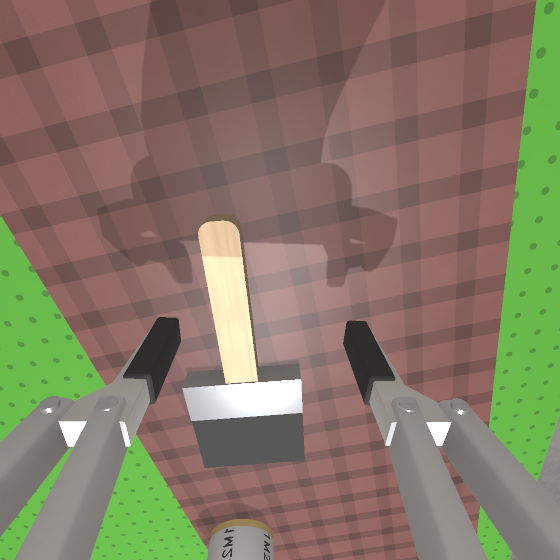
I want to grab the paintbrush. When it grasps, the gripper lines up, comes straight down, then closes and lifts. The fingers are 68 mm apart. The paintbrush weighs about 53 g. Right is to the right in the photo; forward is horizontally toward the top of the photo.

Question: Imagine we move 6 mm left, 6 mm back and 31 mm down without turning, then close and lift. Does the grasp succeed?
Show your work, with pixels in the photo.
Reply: Open fingertips: (185, 305) and (318, 308)
Their height above the table: 6 mm
Way in: clear.
The fingers overlap it by 6 mm from their tips.
Width at the pads: 17 mm
Once gripped, the pads press on it head-on.
Weight: about 53 g
Center of mass: (244, 387), 55 mm horizontally from the middle of where it's gripped
The pads can hold that.
Answer: Yes.

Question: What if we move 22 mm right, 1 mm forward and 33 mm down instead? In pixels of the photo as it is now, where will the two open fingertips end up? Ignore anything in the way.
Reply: (240, 289) and (373, 292)

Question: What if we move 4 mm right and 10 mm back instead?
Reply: (194, 349) and (352, 351)
